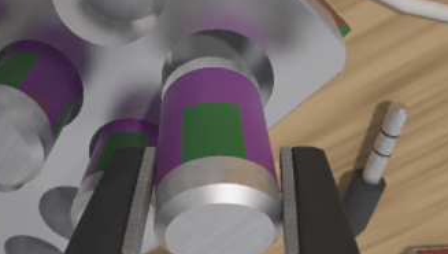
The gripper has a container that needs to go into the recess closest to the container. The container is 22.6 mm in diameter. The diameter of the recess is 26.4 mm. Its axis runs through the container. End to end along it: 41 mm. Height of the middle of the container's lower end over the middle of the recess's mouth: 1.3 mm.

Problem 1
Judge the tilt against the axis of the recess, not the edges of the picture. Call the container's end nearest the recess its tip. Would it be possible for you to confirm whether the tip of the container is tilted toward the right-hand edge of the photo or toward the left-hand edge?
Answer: It is tilted toward the left-hand edge.
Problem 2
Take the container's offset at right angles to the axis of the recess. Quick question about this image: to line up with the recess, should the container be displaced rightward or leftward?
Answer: It should be displaced rightward.
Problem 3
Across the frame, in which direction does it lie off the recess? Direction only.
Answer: left
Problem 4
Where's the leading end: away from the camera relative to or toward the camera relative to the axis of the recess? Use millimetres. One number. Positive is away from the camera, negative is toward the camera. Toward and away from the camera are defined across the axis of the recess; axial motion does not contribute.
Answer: 2.8
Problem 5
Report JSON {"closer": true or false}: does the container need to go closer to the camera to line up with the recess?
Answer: {"closer": true}
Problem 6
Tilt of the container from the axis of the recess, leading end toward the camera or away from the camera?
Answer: toward
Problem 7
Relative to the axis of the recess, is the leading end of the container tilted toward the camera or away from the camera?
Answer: toward
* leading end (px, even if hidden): (210, 93)
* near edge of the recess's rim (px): (224, 29)
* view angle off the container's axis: 36°
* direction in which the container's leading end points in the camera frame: [-0.11, -0.68, 0.72]
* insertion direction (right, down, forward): [-0.02, -0.61, 0.79]
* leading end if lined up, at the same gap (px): (217, 84)
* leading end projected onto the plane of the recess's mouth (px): (211, 90)
